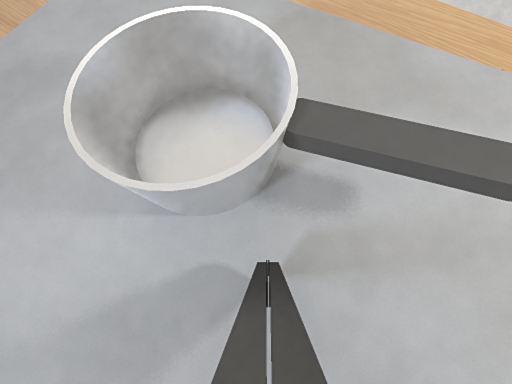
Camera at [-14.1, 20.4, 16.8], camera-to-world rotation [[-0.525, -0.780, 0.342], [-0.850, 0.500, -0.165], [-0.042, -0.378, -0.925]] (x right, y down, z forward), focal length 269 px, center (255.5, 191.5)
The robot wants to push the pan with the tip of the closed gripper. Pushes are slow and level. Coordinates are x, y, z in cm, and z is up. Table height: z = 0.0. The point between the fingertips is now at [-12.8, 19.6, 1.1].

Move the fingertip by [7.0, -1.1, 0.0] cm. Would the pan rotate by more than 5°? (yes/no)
no

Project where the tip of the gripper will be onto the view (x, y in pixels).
[224, 169]

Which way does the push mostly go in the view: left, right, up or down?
up

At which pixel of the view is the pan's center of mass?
[209, 128]
